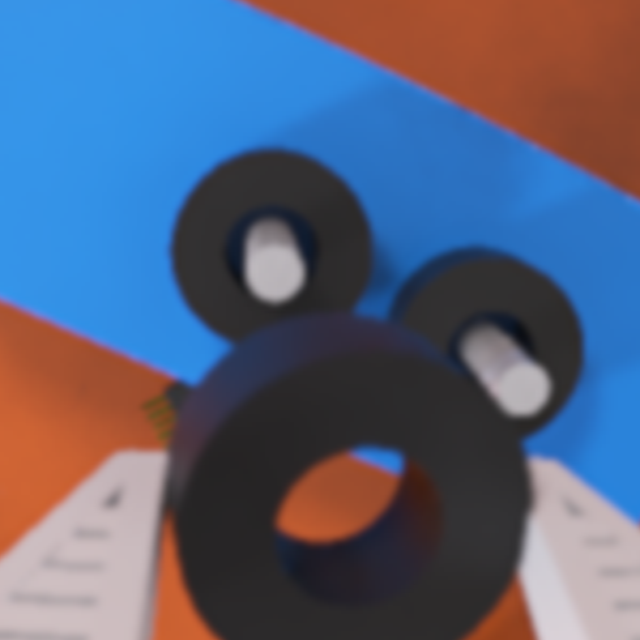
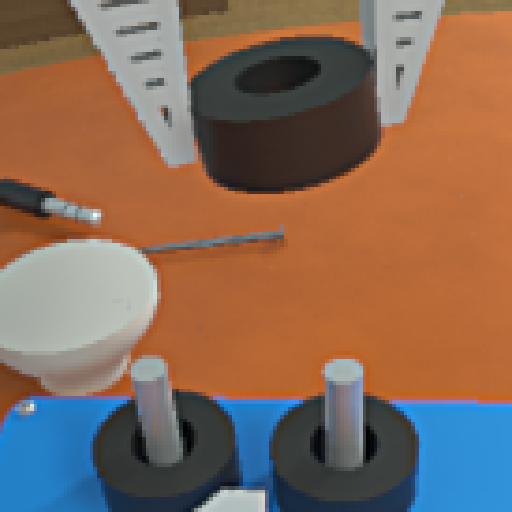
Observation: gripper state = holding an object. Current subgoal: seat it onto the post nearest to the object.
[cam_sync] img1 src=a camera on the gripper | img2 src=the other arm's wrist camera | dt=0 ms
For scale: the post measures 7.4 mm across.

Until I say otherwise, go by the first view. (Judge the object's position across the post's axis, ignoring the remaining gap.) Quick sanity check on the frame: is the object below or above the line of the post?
Below
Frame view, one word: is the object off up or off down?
down
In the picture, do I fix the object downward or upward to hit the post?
Fix it upward in the picture.
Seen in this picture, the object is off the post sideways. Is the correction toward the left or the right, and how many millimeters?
Toward the left, 4 mm
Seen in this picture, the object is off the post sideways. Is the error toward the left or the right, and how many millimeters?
Toward the right, 4 mm
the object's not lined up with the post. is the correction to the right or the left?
to the left
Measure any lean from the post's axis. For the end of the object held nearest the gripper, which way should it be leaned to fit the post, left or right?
left
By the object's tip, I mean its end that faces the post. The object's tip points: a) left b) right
a
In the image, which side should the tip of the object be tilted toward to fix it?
Right
